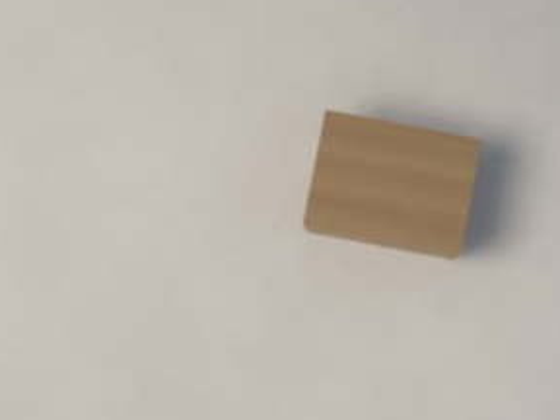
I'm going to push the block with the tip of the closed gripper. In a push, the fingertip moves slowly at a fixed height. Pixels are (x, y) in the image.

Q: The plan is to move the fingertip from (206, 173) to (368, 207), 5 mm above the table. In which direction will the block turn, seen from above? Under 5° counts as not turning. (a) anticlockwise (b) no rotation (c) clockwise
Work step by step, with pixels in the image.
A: In the image, it goes mostly right.
The center of mass is at (391, 187).
The push's line passes below the center of mass.
Pushing right, below the center of mass, turns it counterclockwise.
Answer: a
